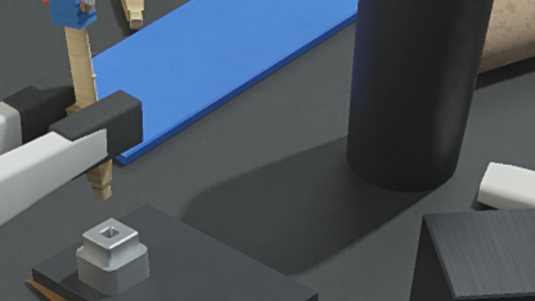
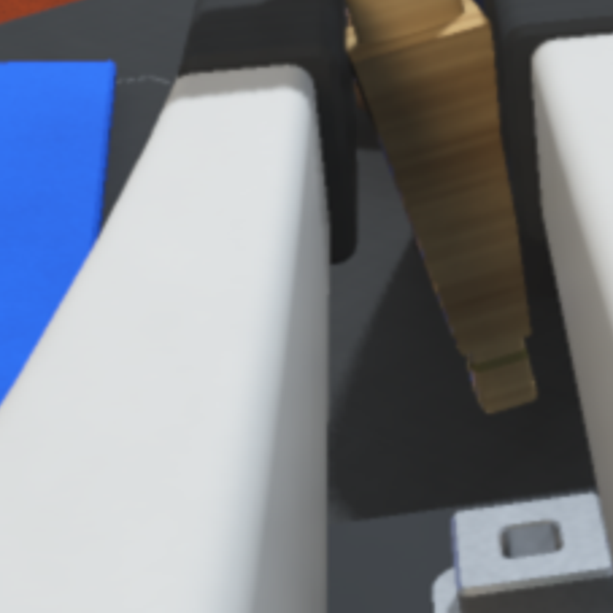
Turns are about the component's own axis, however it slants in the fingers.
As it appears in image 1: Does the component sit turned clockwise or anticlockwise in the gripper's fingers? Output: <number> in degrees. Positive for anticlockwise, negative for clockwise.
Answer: 8
